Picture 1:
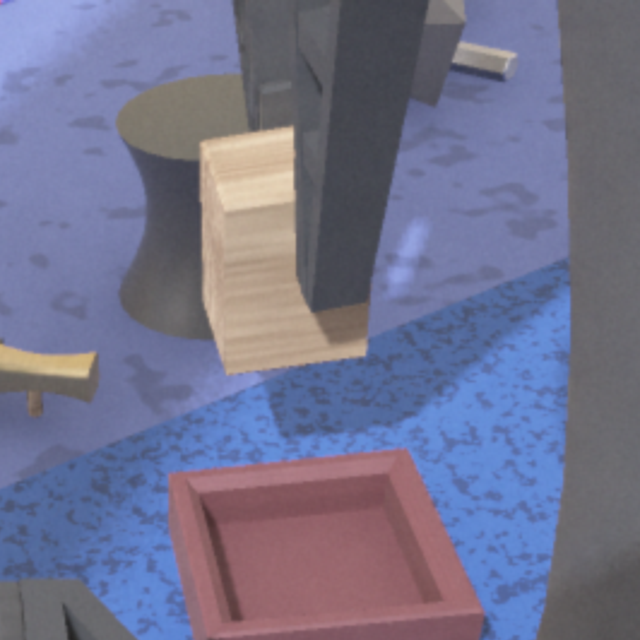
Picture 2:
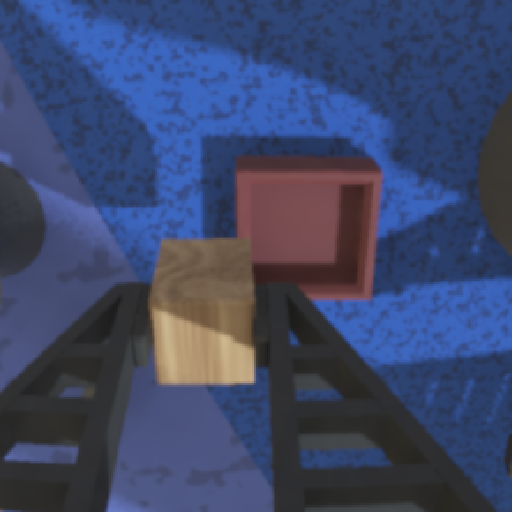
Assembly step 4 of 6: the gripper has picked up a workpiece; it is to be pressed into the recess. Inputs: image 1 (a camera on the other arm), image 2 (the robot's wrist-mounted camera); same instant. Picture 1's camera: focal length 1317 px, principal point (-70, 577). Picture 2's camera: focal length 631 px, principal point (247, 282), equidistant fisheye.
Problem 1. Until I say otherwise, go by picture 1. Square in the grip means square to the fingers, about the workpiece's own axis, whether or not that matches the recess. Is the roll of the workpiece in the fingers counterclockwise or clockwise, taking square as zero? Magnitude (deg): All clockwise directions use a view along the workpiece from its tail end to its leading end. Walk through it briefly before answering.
Across its leading end, its midline runs from (218, 339) to (344, 321)
Square in the fingers, that would run from (218, 339) to (344, 321)
So it's rolled about 0°
Answer: 0°
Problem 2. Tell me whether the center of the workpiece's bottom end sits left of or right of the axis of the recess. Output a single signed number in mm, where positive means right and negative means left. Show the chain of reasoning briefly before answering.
Leading end at (281, 330), recess at (314, 534)
Gap along the axis ≈ 15.3 mm
Pushed straight in, it lands at (274, 435)
Its miss has a component of 47.0 px left
Scale that way ≈ 8.63 px/mm
Offset = 47.0 / 8.63 = 5.4 mm
Answer: -5.4
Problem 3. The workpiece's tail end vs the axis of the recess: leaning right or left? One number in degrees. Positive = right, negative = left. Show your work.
Leading end at (281, 330)
20 mm back along its center line: (285, 174)
If it were straight, that would be at (290, 170)
The difference has a component of 5.0 px left
At about 9.62 px/mm, that's 5.0 / 9.62 = 0.5 mm
Its tail end leans asin(0.5 / 20) = 1° that way, so its leading end points right
Answer: -1
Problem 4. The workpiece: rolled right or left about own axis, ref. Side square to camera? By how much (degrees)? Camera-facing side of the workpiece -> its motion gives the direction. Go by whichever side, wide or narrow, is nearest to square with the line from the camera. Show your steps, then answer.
Across its leading end, its midline runs from (218, 339) to (344, 321)
Square to the camera, that would run from (217, 331) to (346, 329)
So it's rolled about 12° right
Answer: right, 12°
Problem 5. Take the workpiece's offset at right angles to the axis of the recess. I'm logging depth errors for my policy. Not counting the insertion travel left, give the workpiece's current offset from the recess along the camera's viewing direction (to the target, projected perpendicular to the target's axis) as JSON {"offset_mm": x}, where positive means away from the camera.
{"offset_mm": 18.6}
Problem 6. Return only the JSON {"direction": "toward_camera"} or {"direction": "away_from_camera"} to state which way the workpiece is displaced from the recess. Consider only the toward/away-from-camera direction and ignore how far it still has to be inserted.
{"direction": "away_from_camera"}
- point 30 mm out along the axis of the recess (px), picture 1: (335, 306)
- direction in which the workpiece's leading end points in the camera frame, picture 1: [0.16, 0.71, 0.69]
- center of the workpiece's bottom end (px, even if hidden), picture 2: (207, 276)
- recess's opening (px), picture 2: (306, 239)
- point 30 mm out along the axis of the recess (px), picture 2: (322, 315)
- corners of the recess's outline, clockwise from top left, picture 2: (251, 185), (366, 187), (357, 288), (250, 288)
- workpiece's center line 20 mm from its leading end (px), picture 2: (203, 340)
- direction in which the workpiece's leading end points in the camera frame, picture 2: [-0.03, -0.50, 0.86]
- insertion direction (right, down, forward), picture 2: [0.00, -0.47, 0.88]
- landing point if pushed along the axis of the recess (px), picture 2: (211, 241)
